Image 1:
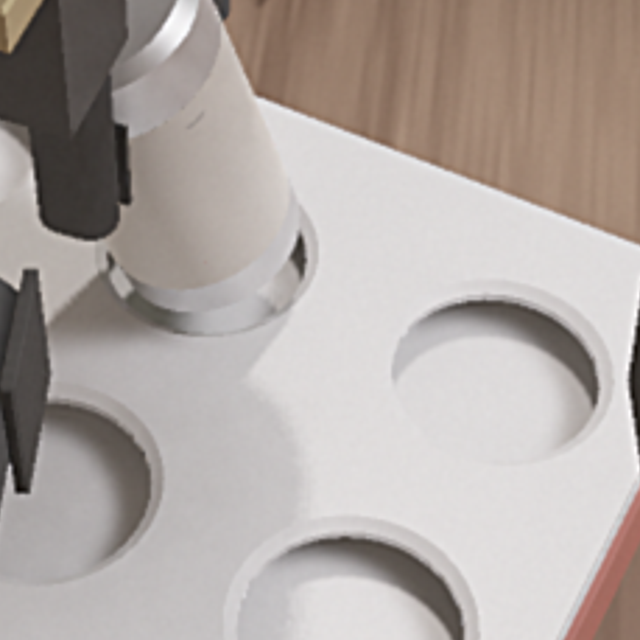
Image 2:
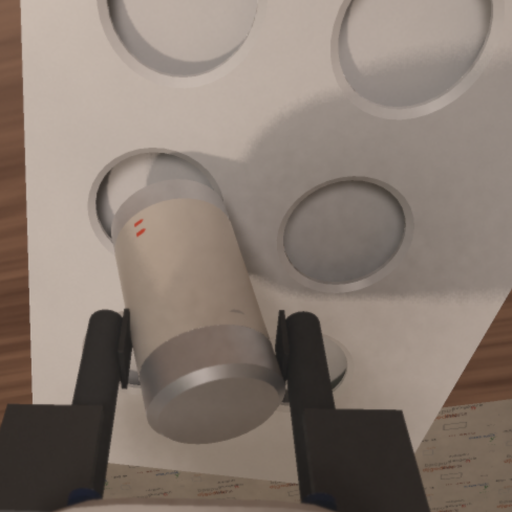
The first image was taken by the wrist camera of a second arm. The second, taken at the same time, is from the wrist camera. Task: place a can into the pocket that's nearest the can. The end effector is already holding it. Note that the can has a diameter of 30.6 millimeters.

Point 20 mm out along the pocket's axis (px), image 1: x=206, y=164
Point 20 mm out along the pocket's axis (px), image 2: x=151, y=254
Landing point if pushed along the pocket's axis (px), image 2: x=169, y=206
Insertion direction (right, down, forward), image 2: [0.04, -0.70, 0.72]
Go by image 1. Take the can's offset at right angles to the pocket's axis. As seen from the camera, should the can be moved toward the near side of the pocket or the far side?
far
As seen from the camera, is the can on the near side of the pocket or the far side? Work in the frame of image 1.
near
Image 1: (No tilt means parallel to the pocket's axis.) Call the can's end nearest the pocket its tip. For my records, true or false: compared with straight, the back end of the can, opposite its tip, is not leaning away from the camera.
True
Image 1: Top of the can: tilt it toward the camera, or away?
Away
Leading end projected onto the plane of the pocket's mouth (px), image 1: x=211, y=268
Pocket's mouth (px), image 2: x=156, y=213
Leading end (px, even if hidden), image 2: x=168, y=221
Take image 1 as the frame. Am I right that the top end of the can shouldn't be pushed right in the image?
No
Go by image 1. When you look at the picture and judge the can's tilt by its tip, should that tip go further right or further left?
The tip should go further left.
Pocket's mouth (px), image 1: x=207, y=248
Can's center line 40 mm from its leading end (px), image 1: x=133, y=86
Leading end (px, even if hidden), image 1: x=211, y=236
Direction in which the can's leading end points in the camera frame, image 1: [0.26, 0.43, 0.87]
